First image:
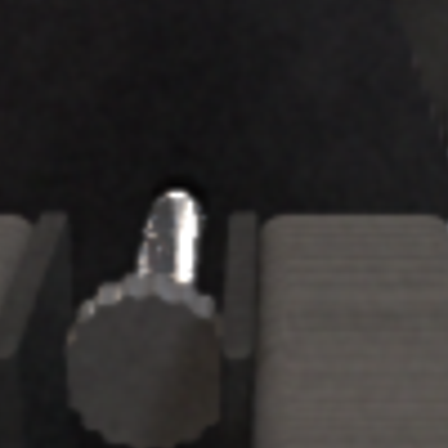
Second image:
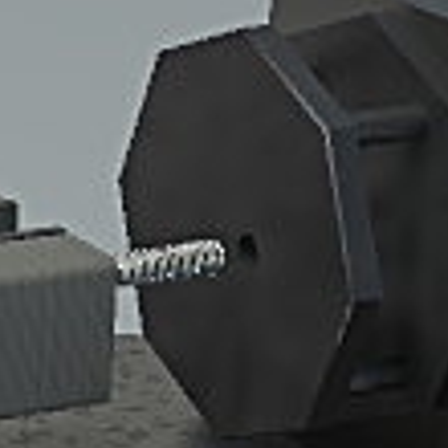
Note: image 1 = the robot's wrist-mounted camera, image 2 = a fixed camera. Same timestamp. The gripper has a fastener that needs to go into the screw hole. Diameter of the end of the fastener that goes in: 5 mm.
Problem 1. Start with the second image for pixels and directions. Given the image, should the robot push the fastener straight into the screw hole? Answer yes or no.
Yes. It's lined up and straight, so guide it straight in.
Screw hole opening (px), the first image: [179, 201]
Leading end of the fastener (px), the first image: [176, 218]
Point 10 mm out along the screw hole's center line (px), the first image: [173, 236]
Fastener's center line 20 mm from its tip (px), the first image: [161, 298]
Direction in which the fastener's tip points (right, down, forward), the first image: [0.01, -0.42, 0.91]
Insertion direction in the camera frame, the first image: [0.00, -0.41, 0.91]
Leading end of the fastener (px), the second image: [216, 256]
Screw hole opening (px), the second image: [247, 252]
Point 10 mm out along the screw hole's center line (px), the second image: [187, 260]
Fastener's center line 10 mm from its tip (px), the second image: [155, 265]
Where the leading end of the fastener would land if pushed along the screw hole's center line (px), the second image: [247, 252]
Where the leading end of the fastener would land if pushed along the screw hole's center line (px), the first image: [179, 201]
